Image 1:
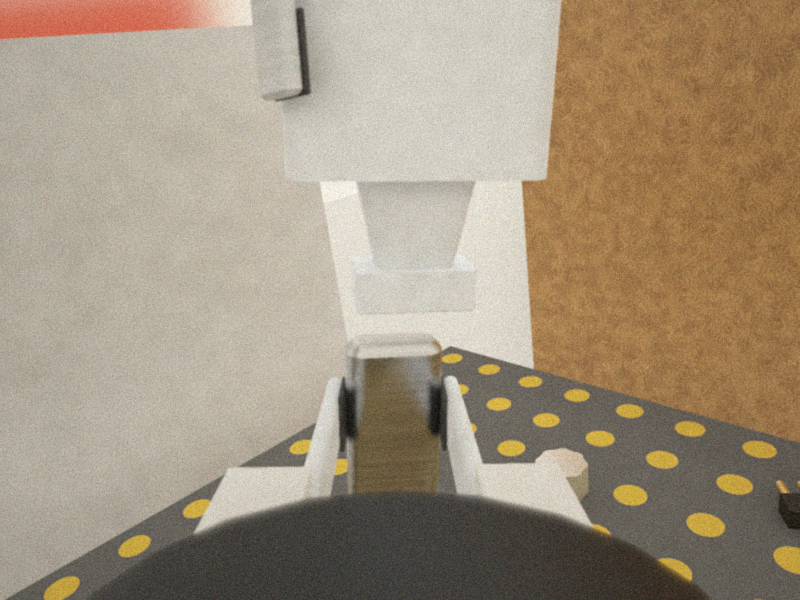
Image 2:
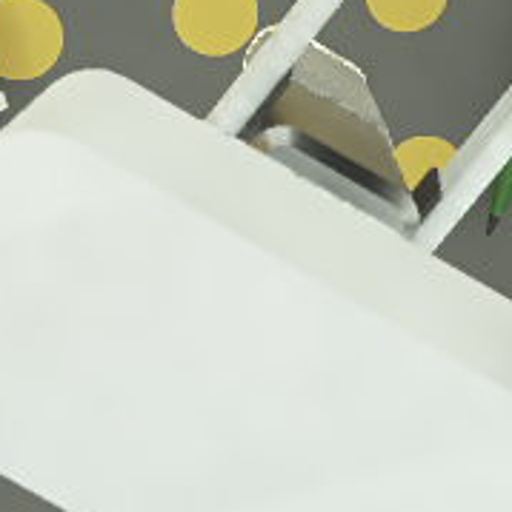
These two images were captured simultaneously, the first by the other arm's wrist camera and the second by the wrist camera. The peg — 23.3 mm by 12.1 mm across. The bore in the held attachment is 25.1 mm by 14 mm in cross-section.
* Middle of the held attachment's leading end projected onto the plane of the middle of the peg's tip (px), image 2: (263, 224)
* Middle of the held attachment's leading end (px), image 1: (411, 301)
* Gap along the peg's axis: 7.3 mm

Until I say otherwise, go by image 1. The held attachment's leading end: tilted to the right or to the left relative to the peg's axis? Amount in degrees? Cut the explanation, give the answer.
0°

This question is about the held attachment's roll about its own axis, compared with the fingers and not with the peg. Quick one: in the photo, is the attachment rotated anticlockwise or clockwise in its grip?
It's rotated clockwise in its grip.

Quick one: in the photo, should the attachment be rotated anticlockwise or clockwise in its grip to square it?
It should be rotated anticlockwise in its grip.
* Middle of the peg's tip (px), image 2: (326, 204)
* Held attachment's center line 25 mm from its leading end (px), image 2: (261, 285)
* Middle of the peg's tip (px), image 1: (393, 339)
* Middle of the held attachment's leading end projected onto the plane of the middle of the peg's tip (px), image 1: (411, 329)

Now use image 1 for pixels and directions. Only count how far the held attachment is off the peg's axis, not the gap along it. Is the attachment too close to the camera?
No.

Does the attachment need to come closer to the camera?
Yes.
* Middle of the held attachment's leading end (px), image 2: (263, 236)
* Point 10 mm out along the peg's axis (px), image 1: (393, 299)
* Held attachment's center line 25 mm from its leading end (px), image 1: (413, 200)

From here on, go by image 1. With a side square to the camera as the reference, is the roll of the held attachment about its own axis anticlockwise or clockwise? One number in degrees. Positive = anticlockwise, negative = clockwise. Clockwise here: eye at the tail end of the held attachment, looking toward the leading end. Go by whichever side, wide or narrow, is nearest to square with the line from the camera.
9

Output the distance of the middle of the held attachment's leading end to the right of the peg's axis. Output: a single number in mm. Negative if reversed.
4.4

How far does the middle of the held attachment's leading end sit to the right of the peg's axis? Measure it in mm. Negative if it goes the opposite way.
4.4
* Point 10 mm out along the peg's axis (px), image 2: (329, 221)
